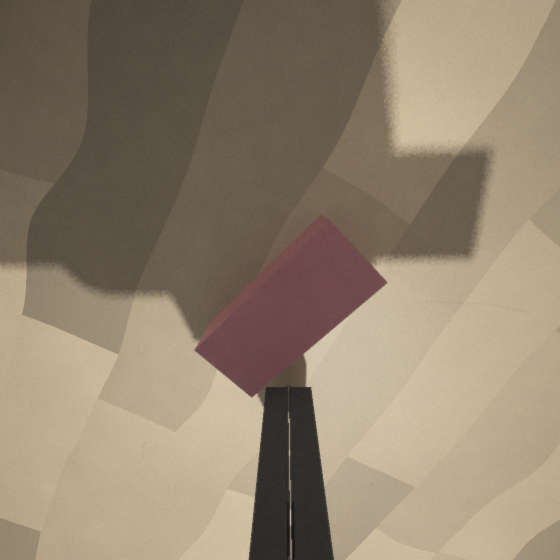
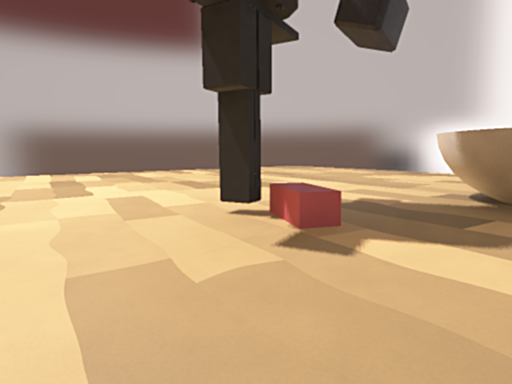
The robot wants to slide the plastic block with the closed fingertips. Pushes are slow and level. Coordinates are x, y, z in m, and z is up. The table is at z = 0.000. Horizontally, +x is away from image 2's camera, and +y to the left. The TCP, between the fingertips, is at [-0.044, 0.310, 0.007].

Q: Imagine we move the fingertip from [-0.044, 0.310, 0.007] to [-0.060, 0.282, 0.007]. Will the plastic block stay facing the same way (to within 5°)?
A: No.
